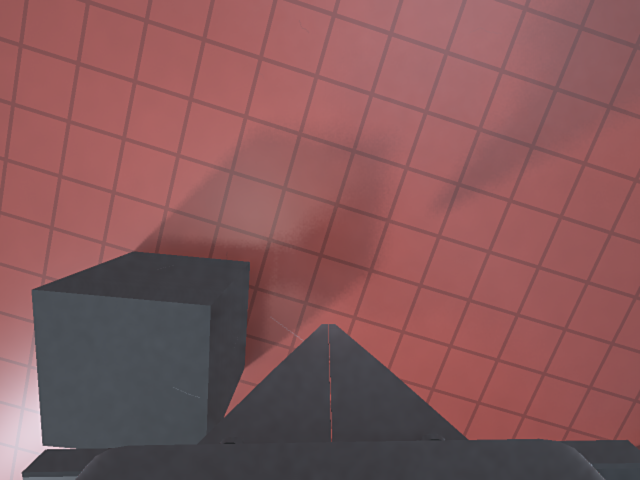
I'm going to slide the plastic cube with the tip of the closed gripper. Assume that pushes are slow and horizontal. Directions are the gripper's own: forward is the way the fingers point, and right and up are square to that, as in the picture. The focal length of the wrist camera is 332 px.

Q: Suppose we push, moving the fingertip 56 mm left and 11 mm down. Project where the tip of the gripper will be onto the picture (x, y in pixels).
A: (194, 357)

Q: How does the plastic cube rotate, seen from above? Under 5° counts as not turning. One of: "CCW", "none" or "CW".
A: none
